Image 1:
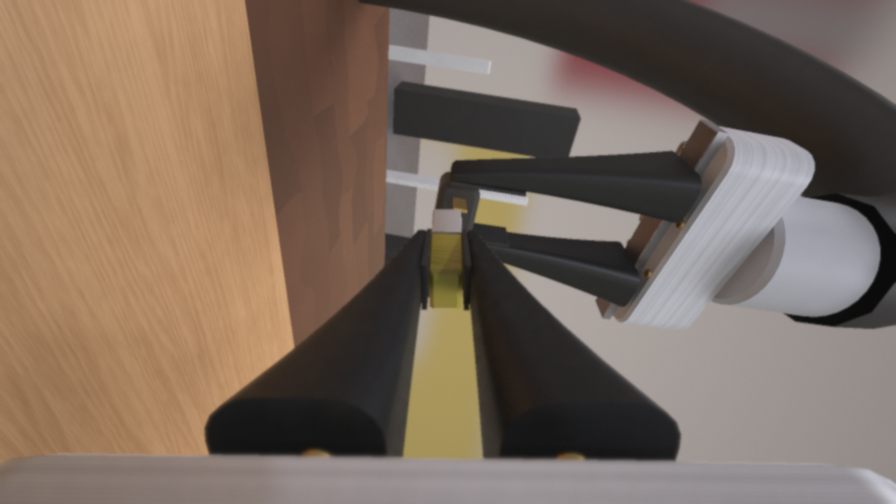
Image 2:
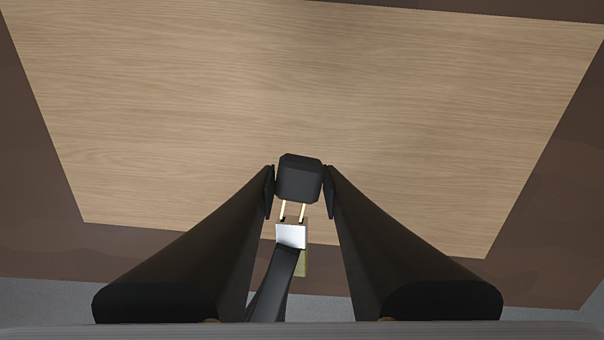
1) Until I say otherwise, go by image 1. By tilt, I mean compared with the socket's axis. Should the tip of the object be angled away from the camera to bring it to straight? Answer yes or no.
yes

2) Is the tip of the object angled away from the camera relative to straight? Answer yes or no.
no

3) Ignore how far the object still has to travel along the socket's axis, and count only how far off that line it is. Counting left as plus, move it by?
5 mm

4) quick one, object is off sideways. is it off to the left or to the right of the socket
to the right

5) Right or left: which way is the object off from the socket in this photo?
It's off to the right.
